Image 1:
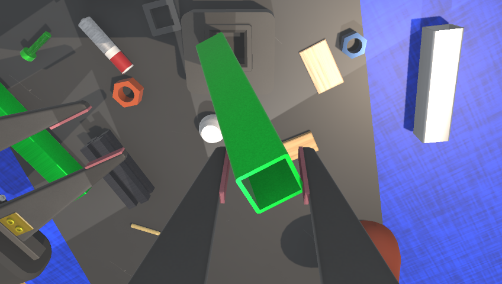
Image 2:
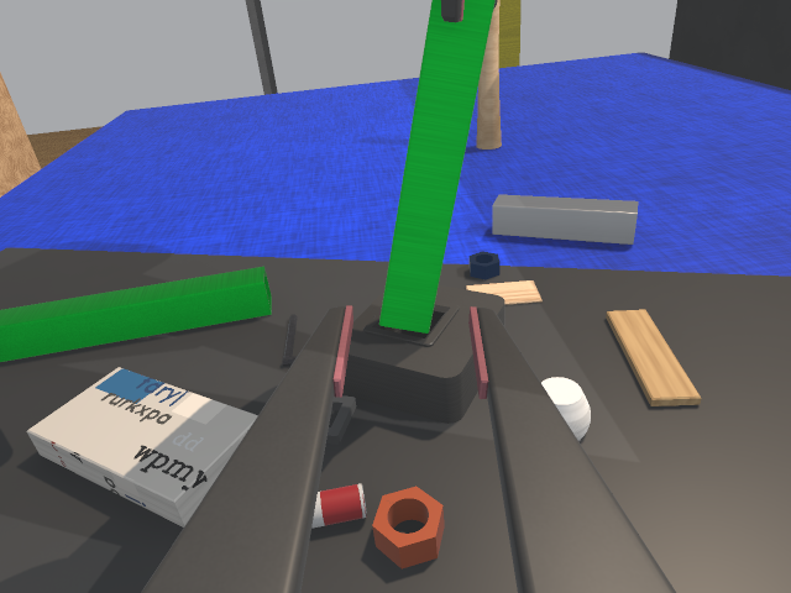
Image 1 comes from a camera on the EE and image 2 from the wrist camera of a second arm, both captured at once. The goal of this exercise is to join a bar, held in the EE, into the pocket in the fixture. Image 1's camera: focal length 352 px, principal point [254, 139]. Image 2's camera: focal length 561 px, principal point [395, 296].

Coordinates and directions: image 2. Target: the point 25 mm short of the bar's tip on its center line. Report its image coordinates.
[415, 261]
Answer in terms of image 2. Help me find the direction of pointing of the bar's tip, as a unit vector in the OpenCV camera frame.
[-0.16, 0.92, 0.35]
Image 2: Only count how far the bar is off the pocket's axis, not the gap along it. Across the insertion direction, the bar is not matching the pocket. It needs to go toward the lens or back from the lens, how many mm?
Back from the lens, 7.8 mm.
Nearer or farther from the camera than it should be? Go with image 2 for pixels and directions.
nearer
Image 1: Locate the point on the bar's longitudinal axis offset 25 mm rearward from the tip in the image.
[221, 65]
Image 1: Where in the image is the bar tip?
[215, 51]
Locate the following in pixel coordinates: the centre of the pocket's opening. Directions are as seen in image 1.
[228, 49]
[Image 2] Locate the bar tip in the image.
[404, 319]
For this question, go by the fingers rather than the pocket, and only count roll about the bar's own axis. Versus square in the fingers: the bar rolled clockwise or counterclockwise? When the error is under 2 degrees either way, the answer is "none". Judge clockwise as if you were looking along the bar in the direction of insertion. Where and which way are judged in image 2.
counterclockwise
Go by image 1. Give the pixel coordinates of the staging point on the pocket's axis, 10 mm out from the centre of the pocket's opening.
[227, 52]
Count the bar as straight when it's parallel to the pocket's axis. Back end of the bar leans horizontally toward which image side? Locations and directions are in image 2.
Right
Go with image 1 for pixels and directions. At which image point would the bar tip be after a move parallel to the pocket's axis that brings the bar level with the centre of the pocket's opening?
[216, 50]
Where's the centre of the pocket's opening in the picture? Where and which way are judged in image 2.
[412, 317]
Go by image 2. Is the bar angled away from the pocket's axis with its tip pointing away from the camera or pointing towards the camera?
towards
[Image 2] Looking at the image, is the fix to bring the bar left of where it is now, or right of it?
The fix is to bring it right.
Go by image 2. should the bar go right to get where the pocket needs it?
yes
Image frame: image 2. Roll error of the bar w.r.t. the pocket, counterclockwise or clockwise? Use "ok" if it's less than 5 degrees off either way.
counterclockwise
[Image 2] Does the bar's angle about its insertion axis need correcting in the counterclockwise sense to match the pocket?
No.
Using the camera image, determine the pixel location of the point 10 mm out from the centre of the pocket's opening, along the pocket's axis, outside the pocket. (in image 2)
[410, 296]
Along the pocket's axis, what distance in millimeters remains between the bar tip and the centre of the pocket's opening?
4.1 mm
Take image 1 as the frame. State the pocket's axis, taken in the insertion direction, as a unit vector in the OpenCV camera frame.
[0.03, -0.43, 0.90]
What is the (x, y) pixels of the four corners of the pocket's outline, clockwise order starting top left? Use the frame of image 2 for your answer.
[401, 300], [444, 308], [424, 335], [378, 325]
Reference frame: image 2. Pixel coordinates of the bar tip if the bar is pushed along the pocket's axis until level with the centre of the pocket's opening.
[405, 328]
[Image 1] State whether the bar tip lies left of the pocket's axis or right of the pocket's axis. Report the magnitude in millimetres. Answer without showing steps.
8.4 mm left
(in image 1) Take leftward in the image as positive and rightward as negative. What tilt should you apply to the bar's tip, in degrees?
-15.1°
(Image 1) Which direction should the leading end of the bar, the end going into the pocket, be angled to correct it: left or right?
right
